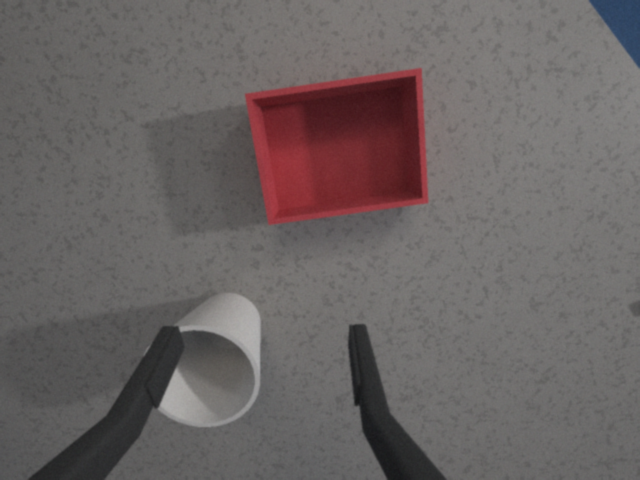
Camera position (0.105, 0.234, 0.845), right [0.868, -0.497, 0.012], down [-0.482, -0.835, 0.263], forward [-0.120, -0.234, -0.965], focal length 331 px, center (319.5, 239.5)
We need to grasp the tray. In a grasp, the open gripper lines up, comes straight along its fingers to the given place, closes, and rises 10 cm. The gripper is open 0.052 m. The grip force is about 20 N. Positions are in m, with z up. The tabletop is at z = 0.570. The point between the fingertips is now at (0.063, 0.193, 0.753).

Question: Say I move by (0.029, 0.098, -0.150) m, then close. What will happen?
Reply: A finger hits the tray on the way in.

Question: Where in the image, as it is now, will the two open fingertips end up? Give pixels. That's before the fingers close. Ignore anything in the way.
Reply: (217, 83) and (295, 83)

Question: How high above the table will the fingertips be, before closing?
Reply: 0.033 m
